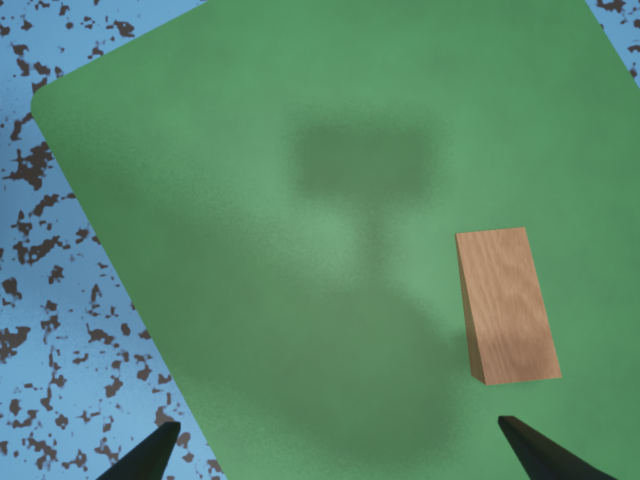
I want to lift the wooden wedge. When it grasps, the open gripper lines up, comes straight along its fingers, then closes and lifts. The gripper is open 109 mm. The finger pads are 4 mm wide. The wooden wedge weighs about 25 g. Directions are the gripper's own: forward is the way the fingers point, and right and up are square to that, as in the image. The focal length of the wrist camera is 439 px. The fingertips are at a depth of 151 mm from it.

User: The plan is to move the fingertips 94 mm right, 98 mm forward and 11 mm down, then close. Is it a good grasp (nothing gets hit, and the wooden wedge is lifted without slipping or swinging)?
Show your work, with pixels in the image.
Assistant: Open fingertips: [397, 336] and [586, 333]
Their height above the table: 5 mm
Way in: clear.
The fingers overlap it by 15 mm from their tips.
Width at the pads: 41 mm
Once gripped, the pads press on it head-on.
Weight: about 25 g
Center of mass: [504, 319]
The pads can hold that.
Answer: Yes.

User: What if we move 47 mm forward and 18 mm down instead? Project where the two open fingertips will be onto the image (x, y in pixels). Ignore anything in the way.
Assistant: [213, 399] and [452, 395]

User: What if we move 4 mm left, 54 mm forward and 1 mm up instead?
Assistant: [204, 352] and [439, 348]
